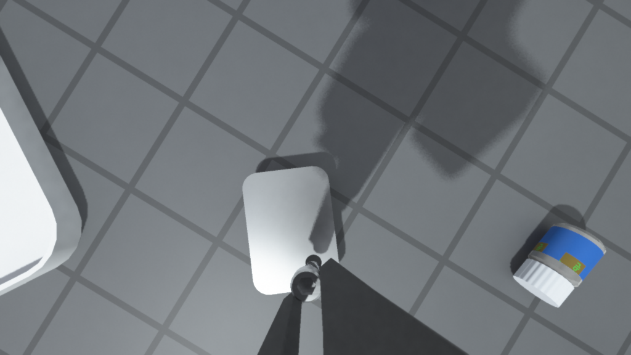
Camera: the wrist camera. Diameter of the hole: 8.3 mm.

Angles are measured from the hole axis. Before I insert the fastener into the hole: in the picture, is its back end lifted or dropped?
Lifted

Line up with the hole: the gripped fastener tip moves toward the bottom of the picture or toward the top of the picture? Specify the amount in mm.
0 mm

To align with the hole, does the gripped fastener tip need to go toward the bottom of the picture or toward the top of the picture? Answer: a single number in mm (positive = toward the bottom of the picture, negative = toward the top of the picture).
0

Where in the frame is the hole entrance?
(313,262)

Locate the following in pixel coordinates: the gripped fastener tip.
(312,269)

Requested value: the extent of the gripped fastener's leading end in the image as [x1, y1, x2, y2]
[304, 261, 320, 278]

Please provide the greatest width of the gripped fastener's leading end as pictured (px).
17 px

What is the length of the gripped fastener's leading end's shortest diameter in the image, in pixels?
16 px

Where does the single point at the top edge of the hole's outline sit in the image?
(313,254)

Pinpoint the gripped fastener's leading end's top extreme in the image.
(312,261)

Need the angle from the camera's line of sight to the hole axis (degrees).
14.8°

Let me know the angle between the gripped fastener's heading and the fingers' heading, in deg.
5.8°

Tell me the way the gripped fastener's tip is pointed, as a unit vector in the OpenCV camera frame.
[0.07, 0.07, 1.00]

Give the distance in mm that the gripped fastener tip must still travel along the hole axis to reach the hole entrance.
Can't tell exactly from nearly end-on: roughly 9 to 26 mm. A look from the side would settle it.

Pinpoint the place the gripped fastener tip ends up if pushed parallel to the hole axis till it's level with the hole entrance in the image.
(312,261)

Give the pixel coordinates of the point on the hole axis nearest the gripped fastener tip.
(313,270)

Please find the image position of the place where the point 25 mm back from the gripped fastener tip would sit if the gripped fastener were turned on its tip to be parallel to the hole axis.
(312,288)
